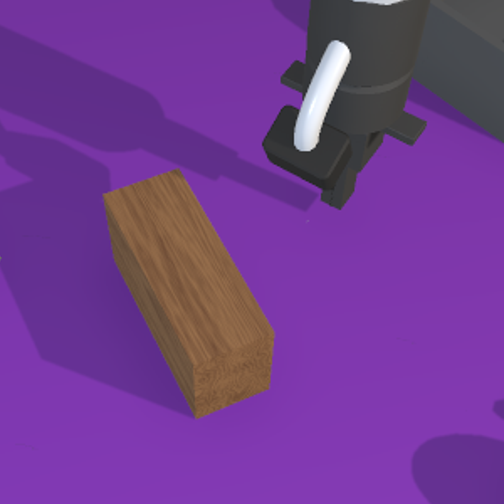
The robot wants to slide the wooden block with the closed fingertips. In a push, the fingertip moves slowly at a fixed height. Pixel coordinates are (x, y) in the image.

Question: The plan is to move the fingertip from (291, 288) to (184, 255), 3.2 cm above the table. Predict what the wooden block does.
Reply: It slides, and turns counterclockwise by about 25° (seen from above).
